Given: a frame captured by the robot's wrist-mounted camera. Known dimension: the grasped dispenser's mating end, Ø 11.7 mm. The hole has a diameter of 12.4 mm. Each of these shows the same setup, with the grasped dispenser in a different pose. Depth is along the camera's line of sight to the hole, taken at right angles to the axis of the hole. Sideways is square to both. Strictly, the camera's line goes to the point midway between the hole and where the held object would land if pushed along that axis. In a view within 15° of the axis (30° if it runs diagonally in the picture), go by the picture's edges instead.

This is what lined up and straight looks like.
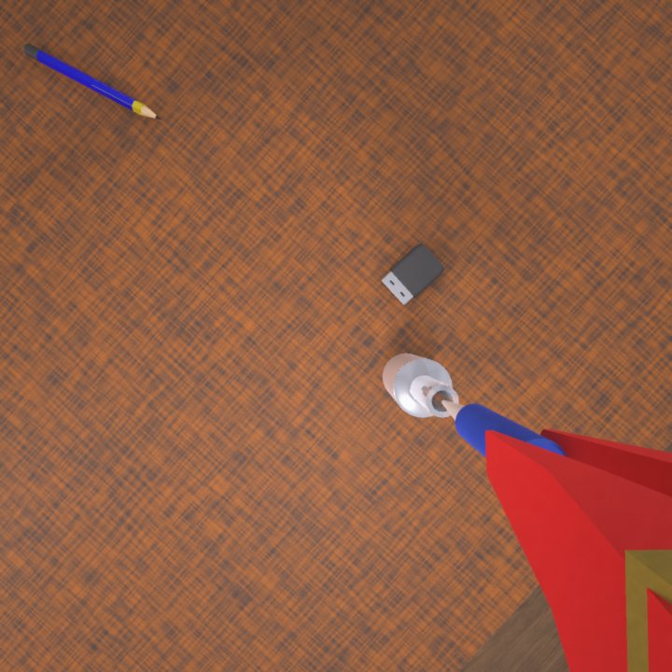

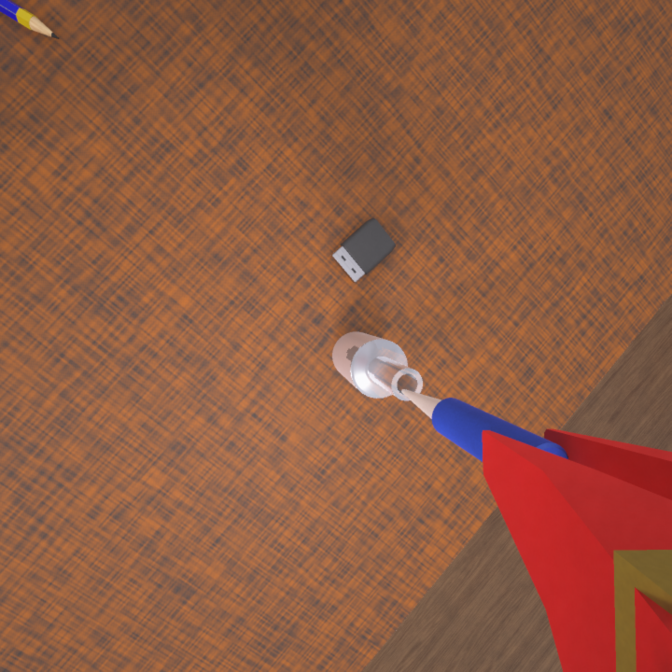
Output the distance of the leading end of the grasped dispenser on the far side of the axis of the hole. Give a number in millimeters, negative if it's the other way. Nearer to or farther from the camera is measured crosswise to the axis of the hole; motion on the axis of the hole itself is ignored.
-1.2
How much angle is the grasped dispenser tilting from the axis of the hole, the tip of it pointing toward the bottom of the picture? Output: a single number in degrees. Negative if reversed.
1
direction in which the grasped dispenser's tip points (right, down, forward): [-0.23, -0.08, 0.97]
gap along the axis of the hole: 2.6 mm

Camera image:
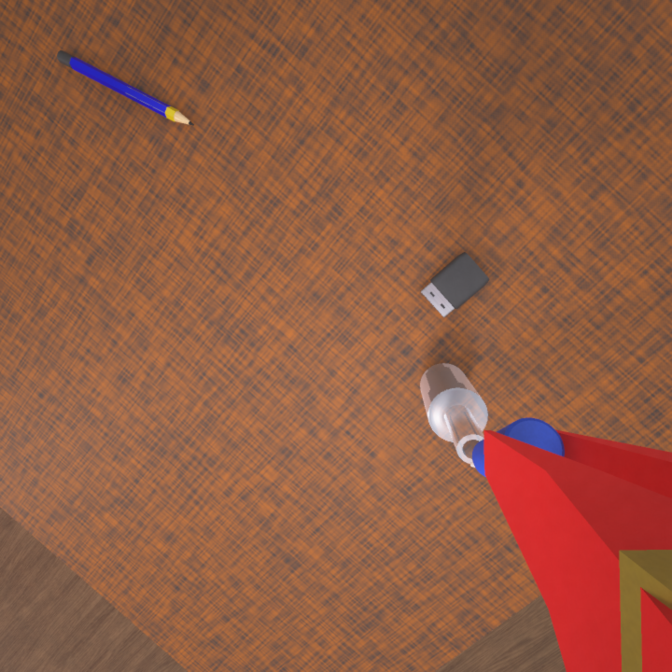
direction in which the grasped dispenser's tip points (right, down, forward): [0.16, 0.37, 0.91]
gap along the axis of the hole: 17.8 mm

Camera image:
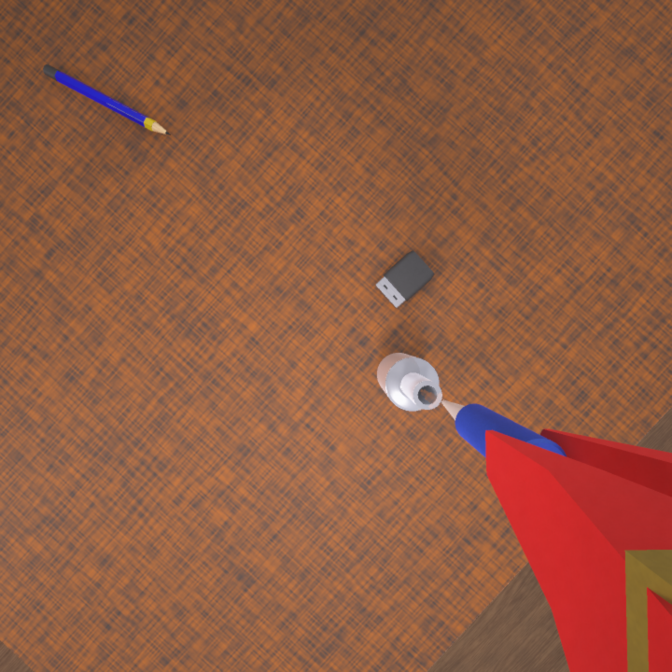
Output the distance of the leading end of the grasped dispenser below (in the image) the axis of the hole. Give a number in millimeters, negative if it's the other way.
-0.6
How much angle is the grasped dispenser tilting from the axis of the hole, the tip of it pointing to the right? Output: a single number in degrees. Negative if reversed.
0
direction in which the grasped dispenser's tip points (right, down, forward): [0.02, 0.00, 1.00]
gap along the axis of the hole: 27.5 mm

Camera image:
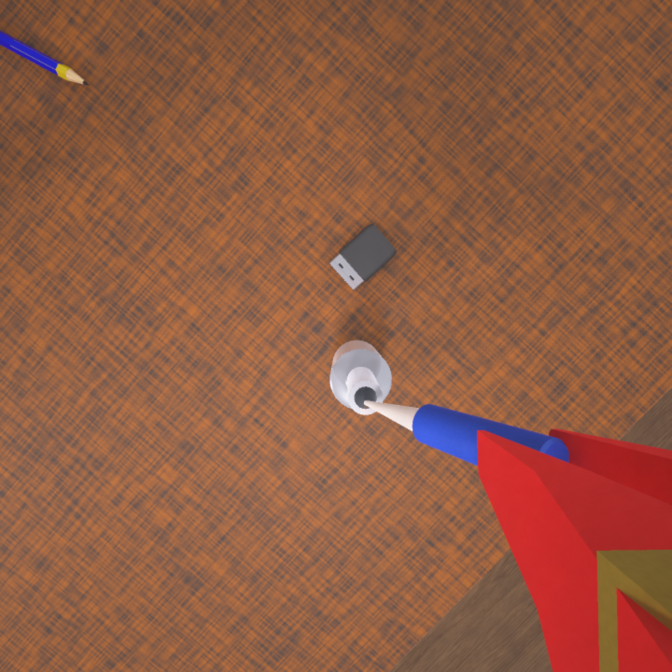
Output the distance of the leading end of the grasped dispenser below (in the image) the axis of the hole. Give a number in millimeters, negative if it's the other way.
2.5
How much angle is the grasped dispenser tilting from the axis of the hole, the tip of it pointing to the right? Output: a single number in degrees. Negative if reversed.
-29
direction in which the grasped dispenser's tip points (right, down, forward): [-0.47, -0.02, 0.88]
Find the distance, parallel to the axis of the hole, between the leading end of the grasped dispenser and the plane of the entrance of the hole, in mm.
Hard to tell when looking along the axis: roughly 0 to 9 mm. A look from the side would help.

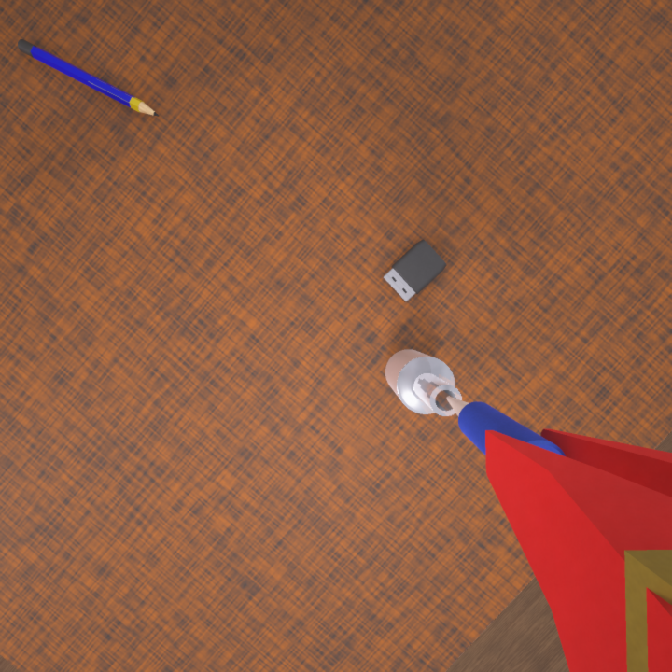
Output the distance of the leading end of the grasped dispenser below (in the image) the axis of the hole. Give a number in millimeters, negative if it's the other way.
-2.7
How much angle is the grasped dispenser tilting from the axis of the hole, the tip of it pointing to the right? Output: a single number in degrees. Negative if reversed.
2
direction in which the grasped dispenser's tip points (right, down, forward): [0.05, -0.03, 1.00]
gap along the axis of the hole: 6.6 mm

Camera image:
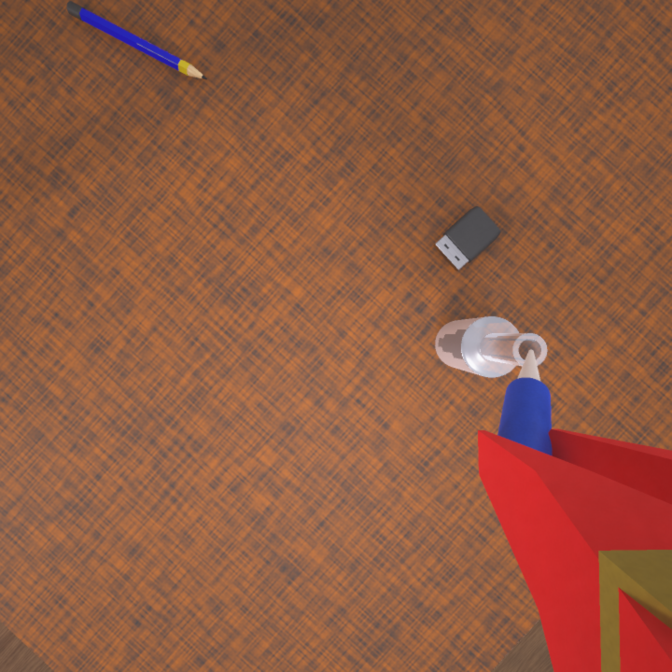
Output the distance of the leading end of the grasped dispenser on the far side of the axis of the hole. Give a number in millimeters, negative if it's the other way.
-4.1
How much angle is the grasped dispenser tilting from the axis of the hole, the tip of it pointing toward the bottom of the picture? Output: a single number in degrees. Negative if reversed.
-22
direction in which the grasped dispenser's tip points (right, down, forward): [0.47, -0.34, 0.82]
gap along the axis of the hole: 9.5 mm

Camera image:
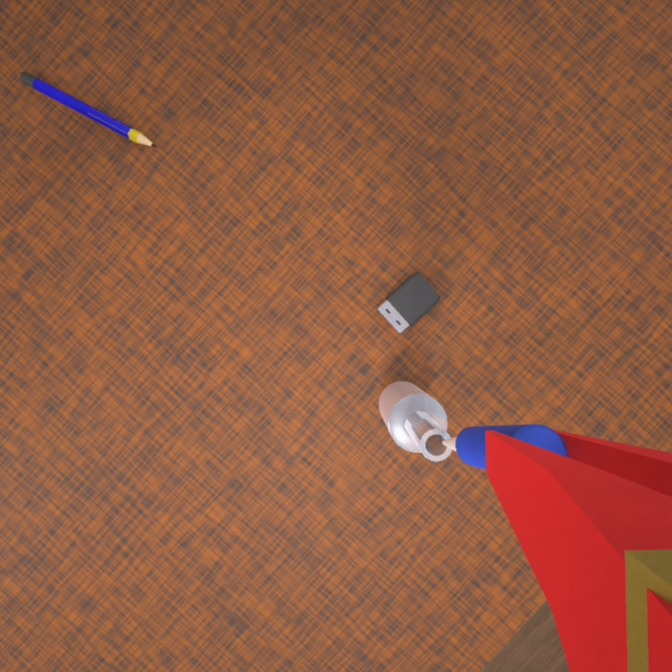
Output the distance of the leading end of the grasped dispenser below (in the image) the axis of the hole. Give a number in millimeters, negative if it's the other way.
-3.1
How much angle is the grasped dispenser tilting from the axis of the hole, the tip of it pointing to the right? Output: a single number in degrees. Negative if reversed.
0
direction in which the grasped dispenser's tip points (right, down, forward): [0.01, 0.25, 0.97]
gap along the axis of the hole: 5.5 mm
